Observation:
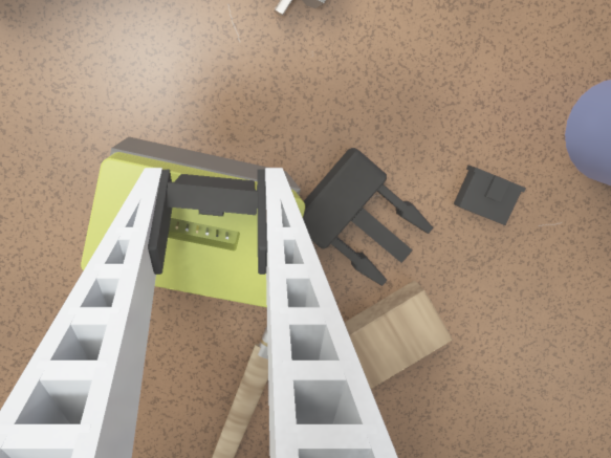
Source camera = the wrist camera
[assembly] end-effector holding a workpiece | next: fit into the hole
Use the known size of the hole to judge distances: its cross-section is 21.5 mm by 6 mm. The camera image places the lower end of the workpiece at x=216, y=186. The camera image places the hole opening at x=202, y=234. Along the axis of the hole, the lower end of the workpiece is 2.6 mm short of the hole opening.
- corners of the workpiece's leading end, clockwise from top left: x=180, y=173, x=255, y=180, x=253, y=199, x=178, y=192
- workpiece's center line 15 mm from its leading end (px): x=212, y=197
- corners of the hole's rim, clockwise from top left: x=167, y=217, x=240, y=232, x=235, y=251, x=163, y=236
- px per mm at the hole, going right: 3.5
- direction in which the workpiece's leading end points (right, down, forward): [0.00, -0.11, 0.99]
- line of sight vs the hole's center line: 17°
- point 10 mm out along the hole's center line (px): x=201, y=245
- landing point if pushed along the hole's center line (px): x=216, y=184
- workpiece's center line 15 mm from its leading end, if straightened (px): x=217, y=199

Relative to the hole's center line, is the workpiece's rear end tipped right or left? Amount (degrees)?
left, 4°

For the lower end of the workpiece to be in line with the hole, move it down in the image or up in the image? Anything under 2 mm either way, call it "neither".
down

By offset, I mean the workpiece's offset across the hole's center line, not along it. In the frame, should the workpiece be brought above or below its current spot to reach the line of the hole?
Below

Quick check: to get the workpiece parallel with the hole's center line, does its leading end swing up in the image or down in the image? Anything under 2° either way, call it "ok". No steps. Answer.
ok

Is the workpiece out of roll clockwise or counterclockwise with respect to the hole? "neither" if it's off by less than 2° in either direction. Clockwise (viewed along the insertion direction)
counterclockwise

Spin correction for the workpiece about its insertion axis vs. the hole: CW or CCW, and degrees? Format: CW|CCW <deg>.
CW 8

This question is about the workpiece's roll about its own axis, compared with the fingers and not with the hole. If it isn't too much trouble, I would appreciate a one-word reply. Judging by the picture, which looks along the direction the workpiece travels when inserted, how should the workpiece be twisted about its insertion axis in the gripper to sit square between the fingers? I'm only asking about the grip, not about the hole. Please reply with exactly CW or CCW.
CCW

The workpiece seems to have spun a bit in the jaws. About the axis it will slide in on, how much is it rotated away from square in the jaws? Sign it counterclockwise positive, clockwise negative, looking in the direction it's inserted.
-6°
